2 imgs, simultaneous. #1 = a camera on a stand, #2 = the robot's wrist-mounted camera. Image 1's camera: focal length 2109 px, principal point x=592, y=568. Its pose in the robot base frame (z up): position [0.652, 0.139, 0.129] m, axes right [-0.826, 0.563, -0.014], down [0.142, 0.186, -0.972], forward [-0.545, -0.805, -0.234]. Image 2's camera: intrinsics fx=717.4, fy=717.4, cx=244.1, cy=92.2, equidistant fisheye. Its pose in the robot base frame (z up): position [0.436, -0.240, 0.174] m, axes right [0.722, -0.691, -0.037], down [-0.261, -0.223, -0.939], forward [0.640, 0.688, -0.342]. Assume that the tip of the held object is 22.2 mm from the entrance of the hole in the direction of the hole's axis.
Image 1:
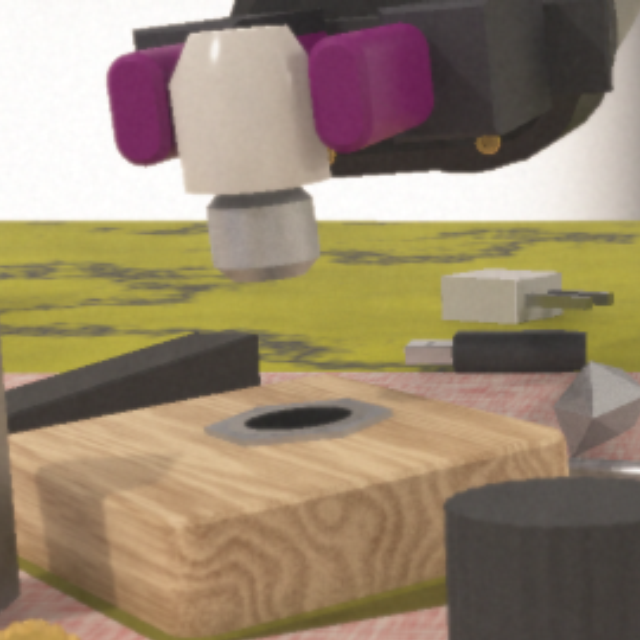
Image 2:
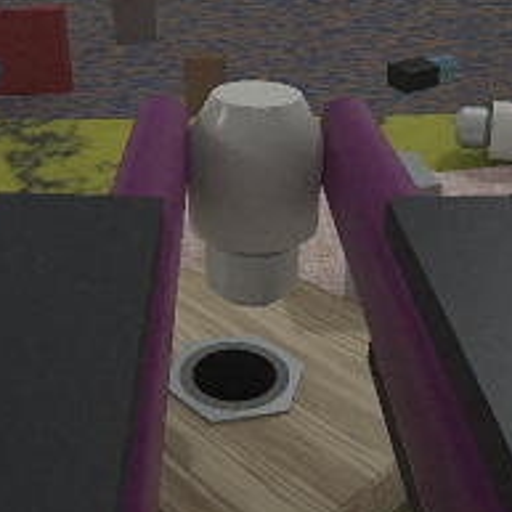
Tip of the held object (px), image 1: x=269, y=276
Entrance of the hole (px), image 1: x=298, y=418
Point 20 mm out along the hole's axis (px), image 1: x=282, y=291
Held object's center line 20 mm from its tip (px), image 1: x=252, y=145
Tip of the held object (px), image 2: x=251, y=289
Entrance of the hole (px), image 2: x=234, y=374
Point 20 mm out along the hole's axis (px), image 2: x=236, y=292
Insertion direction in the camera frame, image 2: [-0.02, 0.96, 0.29]
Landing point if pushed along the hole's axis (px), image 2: x=248, y=382
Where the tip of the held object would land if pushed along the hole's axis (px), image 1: x=286, y=415

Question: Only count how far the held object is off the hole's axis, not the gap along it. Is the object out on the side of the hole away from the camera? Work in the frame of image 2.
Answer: No

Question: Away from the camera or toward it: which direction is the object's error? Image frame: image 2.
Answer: Toward the camera.

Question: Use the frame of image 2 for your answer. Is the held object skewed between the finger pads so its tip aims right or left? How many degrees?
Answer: 0 degrees
